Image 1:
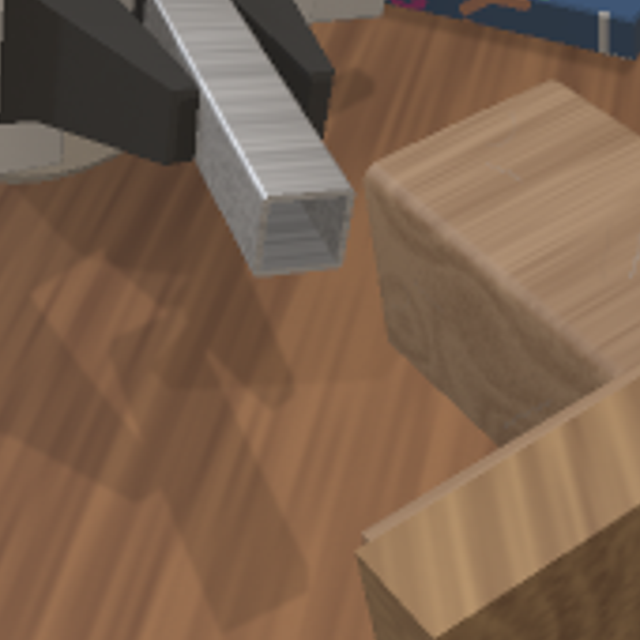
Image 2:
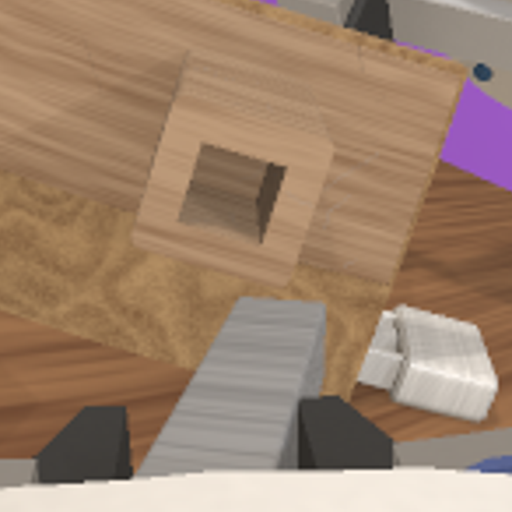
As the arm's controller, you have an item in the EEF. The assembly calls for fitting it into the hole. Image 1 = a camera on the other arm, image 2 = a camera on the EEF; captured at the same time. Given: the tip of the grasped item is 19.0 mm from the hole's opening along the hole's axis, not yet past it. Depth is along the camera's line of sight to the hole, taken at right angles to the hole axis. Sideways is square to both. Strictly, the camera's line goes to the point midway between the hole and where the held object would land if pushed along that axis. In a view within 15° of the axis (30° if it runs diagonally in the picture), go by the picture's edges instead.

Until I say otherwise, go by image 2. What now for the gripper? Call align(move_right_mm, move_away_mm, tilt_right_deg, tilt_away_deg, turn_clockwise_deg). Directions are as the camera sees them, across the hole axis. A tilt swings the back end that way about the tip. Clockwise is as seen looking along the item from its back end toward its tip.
align(-4.4, -11.7, 11, 5, 17)
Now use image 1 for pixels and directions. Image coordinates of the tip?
(303, 233)
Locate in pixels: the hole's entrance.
(473, 214)
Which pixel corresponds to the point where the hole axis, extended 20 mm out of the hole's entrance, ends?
(356, 121)
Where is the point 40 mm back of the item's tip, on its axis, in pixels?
(199, 52)
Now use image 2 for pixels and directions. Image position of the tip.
(280, 340)
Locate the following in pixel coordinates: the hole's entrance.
(231, 195)
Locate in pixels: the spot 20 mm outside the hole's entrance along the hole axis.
(232, 250)
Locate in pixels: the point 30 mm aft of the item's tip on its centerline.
(229, 466)
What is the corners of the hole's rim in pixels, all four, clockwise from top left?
(202, 141), (287, 167), (260, 247), (176, 222)
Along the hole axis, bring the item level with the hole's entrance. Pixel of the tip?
(272, 278)
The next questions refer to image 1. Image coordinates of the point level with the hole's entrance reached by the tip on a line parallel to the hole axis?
(407, 330)
